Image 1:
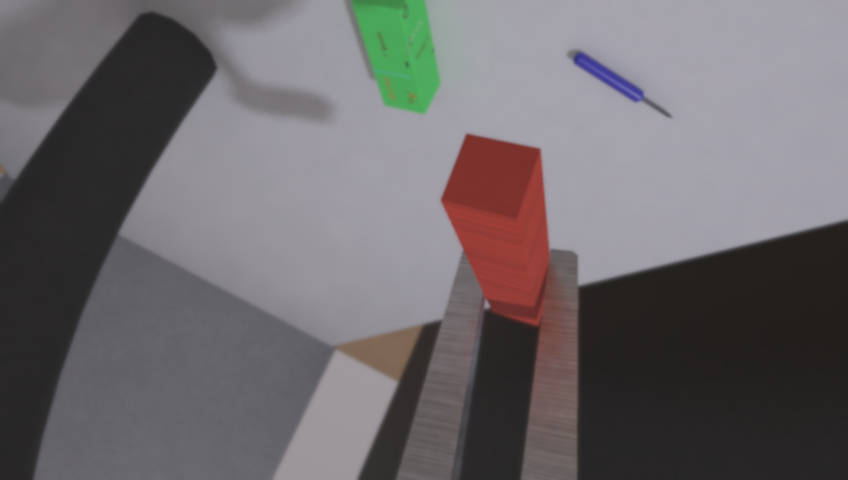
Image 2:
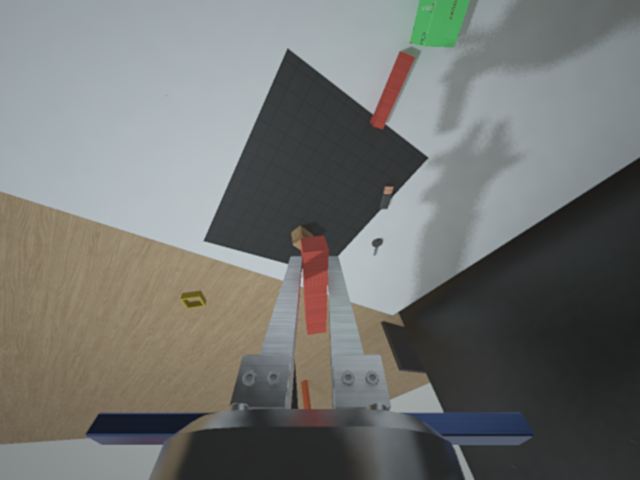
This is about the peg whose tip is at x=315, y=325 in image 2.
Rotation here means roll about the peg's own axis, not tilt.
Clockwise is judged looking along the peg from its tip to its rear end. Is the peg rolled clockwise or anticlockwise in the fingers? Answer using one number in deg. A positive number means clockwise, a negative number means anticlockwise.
+9.9

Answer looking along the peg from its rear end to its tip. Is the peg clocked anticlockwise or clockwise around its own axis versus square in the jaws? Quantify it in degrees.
Anticlockwise, 9.9°

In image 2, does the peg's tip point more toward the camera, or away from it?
Away

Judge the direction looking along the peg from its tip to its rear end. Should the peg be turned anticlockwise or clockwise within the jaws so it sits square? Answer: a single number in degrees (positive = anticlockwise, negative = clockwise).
+9.9
